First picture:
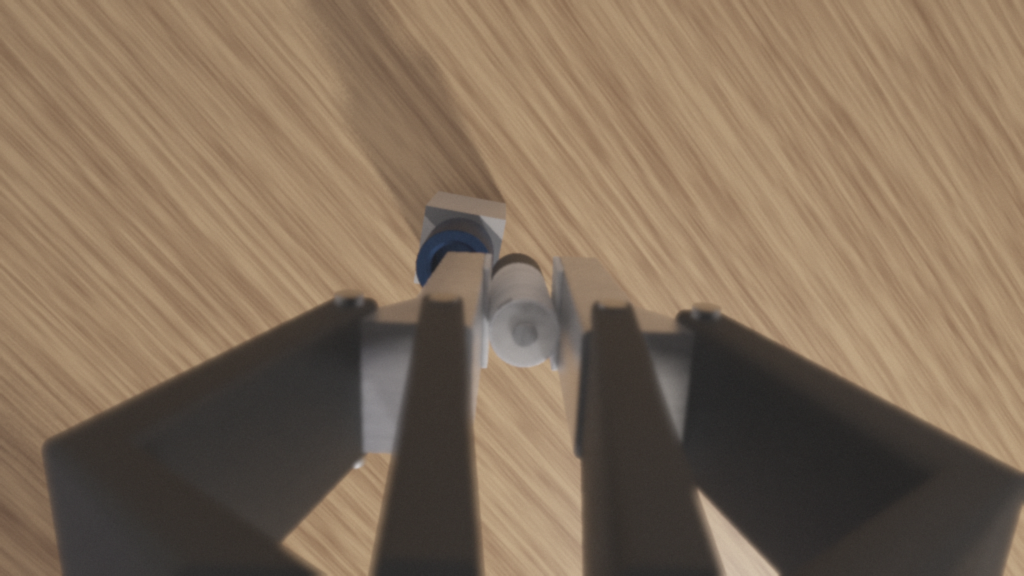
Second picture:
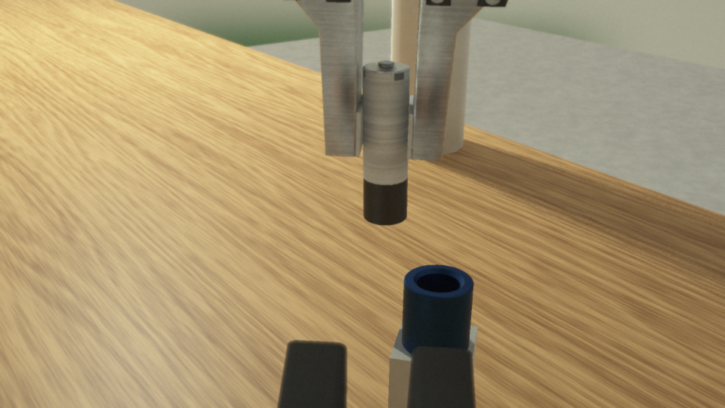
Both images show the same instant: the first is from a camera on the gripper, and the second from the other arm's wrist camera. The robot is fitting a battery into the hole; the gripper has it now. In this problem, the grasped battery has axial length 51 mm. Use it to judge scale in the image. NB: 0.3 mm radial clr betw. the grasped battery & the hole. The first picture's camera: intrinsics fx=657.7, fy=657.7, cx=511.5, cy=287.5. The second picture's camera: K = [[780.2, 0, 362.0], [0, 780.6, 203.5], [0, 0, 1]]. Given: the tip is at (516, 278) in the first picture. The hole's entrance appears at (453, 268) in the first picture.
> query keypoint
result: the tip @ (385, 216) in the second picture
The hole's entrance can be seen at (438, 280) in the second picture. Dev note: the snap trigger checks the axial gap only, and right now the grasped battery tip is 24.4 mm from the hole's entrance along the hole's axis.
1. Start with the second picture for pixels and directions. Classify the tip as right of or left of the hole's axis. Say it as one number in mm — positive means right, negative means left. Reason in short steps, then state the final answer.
Tip at (385, 216), hole at (438, 280)
Gap along the axis ≈ 24.4 mm
Pushed straight in, it lands at (383, 282)
Its miss has a component of 55.2 px left
Scale that way ≈ 2.94 px/mm
Offset = 55.2 / 2.94 = 18.8 mm
=> -18.8

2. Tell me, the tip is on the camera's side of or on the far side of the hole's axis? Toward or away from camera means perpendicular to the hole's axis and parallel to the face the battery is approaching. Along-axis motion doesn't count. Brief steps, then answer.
The second picture: tip at (385, 216), hole at (438, 280)
The first picture: tip at (516, 278), hole at (453, 268)
Let g be the gap along the axis, d the offset away from the second picture's camera, and s the offset to the right in the second picture
s ≈ -18.8 mm
In the second picture it looks 19.4 mm out along the axis: 0.88 g + 0.47 d + 0.02 s = 19.4
In the first picture it looks -2.8 mm out along the axis: 0.24 g + 0.93 d + 0.28 s = -2.8
Solving: g = 24.4 mm, d = -3.7 mm
=> camera's side
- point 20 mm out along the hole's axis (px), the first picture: (448, 284)
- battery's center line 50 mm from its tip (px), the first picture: (524, 333)
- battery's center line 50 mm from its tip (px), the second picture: (386, 66)
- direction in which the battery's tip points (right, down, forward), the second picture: [0.01, 0.91, 0.41]
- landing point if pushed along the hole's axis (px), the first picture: (515, 259)

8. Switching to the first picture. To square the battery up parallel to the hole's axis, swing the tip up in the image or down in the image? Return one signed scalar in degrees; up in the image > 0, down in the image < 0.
+1

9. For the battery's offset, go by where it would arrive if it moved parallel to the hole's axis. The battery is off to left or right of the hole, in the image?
Right

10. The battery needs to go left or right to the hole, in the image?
Left
